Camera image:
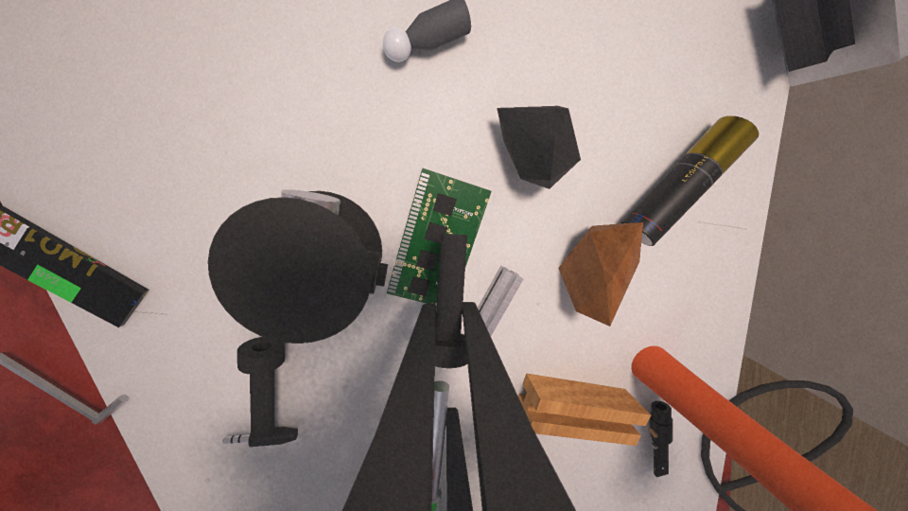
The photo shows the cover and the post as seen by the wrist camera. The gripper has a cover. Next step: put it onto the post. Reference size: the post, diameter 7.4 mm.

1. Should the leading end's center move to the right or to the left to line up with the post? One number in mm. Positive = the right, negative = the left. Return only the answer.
-1.2
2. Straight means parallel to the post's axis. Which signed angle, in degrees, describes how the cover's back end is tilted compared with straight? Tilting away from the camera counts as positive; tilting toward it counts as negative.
+8°
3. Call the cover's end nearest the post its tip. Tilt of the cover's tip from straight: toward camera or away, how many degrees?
Toward, 8°
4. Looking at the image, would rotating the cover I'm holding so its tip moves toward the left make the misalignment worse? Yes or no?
No
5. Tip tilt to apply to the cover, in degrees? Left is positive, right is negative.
+2°
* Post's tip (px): (440, 386)
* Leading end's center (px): (446, 358)
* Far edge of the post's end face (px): (441, 380)
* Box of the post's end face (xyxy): [431, 380, 449, 391]
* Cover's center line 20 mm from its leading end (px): (449, 308)
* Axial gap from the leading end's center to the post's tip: 12.7 mm
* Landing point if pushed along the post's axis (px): (443, 387)
